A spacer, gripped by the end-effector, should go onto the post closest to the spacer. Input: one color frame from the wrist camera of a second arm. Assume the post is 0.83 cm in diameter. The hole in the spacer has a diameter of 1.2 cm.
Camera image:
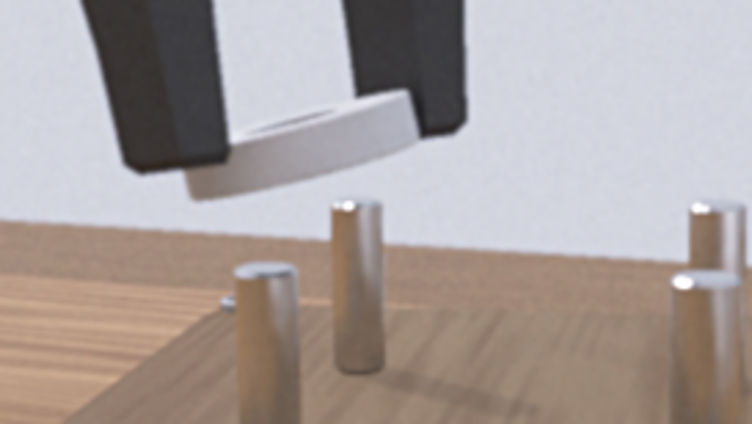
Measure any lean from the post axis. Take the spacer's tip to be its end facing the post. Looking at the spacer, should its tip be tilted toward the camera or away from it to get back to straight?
away
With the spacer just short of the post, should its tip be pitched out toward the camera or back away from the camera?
Back away from the camera
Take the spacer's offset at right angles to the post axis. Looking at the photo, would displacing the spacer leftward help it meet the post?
Yes
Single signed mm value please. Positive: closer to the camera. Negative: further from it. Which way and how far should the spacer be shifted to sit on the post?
-11.1
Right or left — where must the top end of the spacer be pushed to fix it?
It must be pushed to the right.
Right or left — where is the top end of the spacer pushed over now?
It is pushed over to the left.
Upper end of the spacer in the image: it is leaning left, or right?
left
